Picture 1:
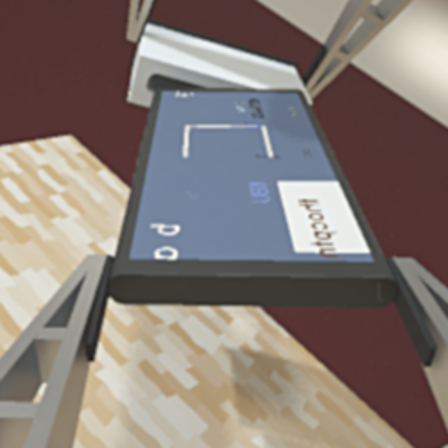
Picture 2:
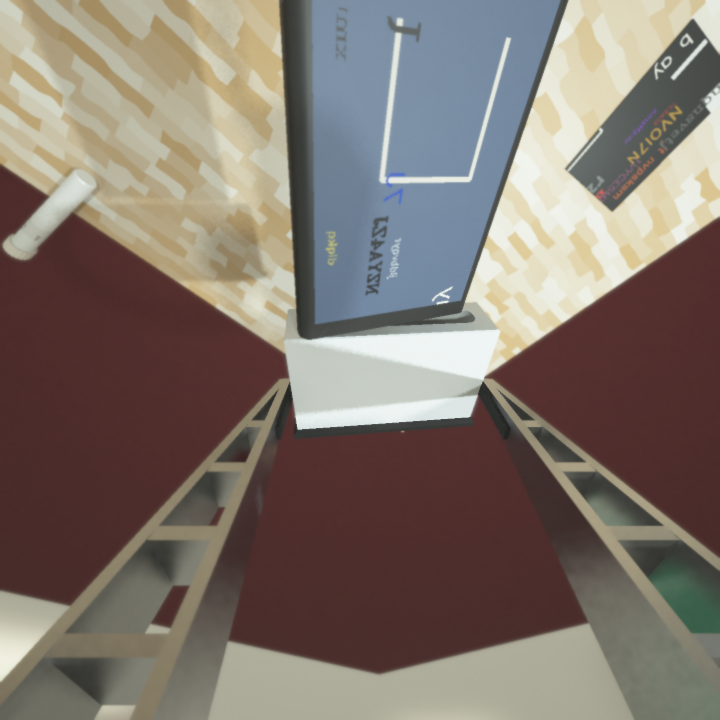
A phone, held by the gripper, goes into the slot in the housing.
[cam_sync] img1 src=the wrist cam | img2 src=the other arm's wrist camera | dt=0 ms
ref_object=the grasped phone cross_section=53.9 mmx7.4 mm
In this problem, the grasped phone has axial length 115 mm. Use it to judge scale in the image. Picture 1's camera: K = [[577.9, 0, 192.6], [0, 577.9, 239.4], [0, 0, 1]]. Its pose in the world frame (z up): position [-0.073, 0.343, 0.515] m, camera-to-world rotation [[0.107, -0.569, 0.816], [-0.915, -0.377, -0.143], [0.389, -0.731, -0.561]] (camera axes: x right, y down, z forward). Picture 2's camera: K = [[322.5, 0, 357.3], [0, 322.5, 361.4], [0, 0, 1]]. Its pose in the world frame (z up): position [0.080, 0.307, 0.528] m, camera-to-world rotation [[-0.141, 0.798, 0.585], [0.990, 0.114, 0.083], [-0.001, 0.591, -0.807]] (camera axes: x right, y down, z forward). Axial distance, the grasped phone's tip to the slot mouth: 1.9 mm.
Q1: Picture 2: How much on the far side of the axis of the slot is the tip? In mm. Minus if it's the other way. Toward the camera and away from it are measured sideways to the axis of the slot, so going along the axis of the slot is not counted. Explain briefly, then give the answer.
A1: Picture 2: tip at [385, 318], slot at [390, 319]
Picture 1: tip at [228, 98], slot at [220, 102]
Let g be the gap along the axis, d the offset away from picture 2's camera, and s the offset to the right in picture 2
s ≈ -1.3 mm
In picture 2 it looks -0.1 mm out along the axis: 0.86 g + 0.52 d = -0.1
In picture 1 it looks 3.1 mm across the axis (right is positive): -0.65 d - 0.76 s = 3.1
Solving: g = 1.8 mm, d = -3.2 mm
=> -3.2
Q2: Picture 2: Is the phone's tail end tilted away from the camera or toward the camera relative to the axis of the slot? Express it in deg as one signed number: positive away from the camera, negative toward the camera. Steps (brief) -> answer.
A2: If it were straight, the phone would be seen about 59° from end-on
It's seen about 57° from end-on
Its tail end leans 59 - 57 = 2° toward the camera, so its tip points away from the camera
=> -2
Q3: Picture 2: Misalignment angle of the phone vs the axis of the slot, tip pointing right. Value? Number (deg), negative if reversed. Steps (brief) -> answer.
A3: Tip at [385, 318]
50 mm back along its center line: [420, 109]
If it were straight, that would be at [403, 108]
The difference has a component of 16.6 px right
At about 4.99 px/mm, that's 16.6 / 4.99 = 3.3 mm
Its tail end leans asin(3.3 / 50) = 4° that way, so its tip points left
=> -4
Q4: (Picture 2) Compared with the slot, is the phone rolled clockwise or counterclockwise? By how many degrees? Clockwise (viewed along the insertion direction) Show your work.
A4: Across its tip, its midline runs from [298, 333] to [458, 306]
Matched to the slot, that would run from [295, 318] to [469, 319]
So it's rolled about 16° counterclockwise
=> Counterclockwise, 16°
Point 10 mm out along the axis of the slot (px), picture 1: [222, 113]
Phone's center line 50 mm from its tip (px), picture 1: [235, 153]
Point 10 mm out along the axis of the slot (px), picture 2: [392, 289]
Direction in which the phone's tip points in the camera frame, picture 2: [-0.08, 0.75, 0.66]
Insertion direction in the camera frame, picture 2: [-0.02, 0.78, 0.63]
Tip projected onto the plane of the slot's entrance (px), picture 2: [385, 324]
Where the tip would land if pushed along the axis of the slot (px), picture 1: [228, 96]
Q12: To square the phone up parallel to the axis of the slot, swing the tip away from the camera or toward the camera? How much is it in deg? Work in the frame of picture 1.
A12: Toward, 4°
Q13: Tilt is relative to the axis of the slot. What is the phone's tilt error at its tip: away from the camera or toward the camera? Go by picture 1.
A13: The tip is off by 4° away from the camera.
